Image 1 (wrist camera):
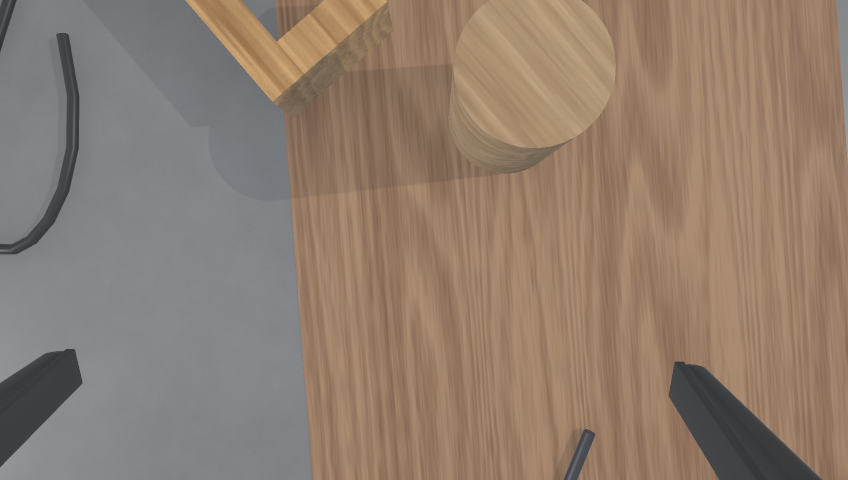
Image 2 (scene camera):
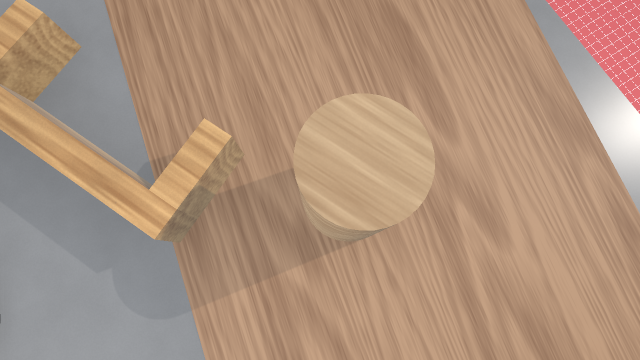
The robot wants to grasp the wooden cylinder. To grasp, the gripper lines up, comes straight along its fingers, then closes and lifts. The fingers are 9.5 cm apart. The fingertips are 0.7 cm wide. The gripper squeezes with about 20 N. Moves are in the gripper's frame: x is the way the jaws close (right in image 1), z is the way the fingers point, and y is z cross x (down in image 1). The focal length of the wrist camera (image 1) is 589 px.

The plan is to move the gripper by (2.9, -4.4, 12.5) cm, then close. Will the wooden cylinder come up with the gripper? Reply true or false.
true

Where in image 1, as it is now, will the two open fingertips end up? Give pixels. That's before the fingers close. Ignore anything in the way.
(354, 46) and (640, 48)

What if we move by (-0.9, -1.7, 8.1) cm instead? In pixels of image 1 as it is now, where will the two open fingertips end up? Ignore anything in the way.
(200, 153) and (539, 157)

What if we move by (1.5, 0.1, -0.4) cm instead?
(164, 387) and (779, 401)

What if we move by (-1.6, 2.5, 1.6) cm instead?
(71, 423) and (540, 434)

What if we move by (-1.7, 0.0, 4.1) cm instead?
(109, 264) and (527, 272)
